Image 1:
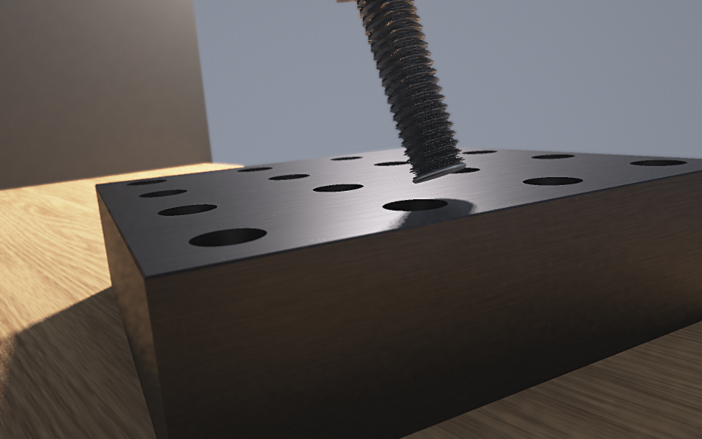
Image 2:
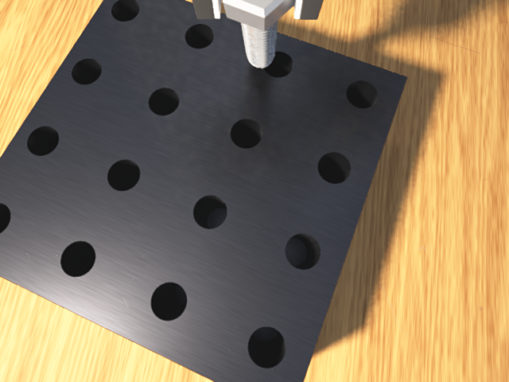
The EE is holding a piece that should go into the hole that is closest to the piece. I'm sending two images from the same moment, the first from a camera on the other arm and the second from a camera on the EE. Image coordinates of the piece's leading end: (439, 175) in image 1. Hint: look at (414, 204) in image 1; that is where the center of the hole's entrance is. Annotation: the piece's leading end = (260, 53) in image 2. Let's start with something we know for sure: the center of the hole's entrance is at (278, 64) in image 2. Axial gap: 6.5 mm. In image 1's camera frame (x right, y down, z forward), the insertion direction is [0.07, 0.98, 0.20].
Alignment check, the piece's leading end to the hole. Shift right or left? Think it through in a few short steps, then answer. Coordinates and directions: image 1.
Lower end at (439, 175), hole at (414, 204)
Gap along the axis ≈ 6.5 mm
Pushed straight in, it lands at (440, 198)
Its miss has a component of 26.2 px right
Scale that way ≈ 3.7 px/mm
Offset = 26.2 / 3.7 = 7.1 mm
Final answer: left

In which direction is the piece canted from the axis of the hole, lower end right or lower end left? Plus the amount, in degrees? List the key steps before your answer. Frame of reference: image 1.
Lower end at (439, 175)
30 mm back along its center line: (407, 72)
If it were straight, that would be at (435, 63)
The difference has a component of 28.6 px left
At about 3.72 px/mm, that's 28.6 / 3.72 = 7.7 mm
Its rear end leans asin(7.7 / 30) = 15° that way, so its lower end points right
Final answer: 15 degrees right

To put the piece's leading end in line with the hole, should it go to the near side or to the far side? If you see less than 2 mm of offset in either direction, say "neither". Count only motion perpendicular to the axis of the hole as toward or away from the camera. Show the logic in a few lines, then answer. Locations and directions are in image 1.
Image 1: lower end at (439, 175), hole at (414, 204)
Image 2: lower end at (260, 53), hole at (278, 64)
Let g be the gap along the axis, d the offset away from image 1's camera, and s the offset to the right in image 1
s ≈ 7.1 mm
In image 1 it looks 7.7 mm out along the axis: 0.98 g + 0.18 d = 7.7
In image 2 it looks -10.3 mm across the axis (right is positive): -0.78 d - 0.62 s = -10.3
Solving: g = 6.5 mm, d = 7.6 mm
Final answer: near side

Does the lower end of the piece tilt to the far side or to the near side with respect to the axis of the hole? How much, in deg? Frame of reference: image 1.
12 degrees to the near side

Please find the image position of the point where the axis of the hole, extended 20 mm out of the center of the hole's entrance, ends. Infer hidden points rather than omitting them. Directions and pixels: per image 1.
(411, 129)

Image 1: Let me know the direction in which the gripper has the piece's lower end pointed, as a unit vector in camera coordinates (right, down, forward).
[0.30, 0.95, -0.03]

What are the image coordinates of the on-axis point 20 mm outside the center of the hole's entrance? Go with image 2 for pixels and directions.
(280, 38)

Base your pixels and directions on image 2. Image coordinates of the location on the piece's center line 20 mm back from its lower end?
(260, 37)

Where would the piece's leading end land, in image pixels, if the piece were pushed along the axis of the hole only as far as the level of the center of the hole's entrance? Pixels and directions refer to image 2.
(260, 61)
